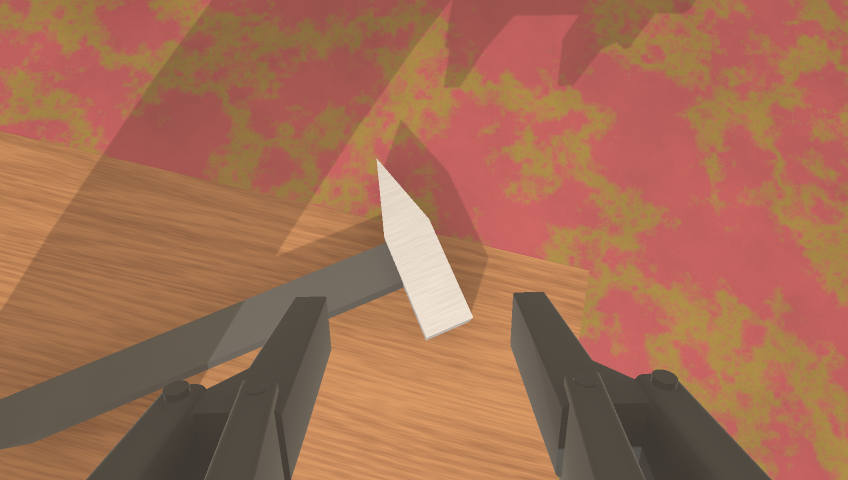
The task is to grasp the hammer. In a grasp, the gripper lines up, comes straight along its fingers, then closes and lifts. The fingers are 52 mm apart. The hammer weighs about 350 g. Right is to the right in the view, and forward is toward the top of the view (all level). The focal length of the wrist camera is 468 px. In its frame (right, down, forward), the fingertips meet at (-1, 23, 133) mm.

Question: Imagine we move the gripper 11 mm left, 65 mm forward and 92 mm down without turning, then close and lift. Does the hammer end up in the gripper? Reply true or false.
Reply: true

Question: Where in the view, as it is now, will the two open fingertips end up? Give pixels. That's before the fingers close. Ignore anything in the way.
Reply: (347, 210) and (449, 209)

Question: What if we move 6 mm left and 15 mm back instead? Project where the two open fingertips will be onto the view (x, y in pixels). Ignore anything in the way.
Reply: (304, 380) and (492, 375)

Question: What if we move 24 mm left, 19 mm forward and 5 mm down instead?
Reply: (256, 262) and (427, 258)

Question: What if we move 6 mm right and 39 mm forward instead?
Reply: (355, 194) and (524, 191)

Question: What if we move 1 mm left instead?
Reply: (327, 324) and (509, 320)

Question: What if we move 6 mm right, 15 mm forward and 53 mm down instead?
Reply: (370, 297) and (499, 295)

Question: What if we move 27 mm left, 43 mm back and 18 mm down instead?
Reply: (243, 477) and (418, 473)

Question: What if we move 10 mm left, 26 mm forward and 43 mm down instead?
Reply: (327, 266) and (461, 263)

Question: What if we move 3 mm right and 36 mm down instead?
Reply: (355, 332) and (500, 329)
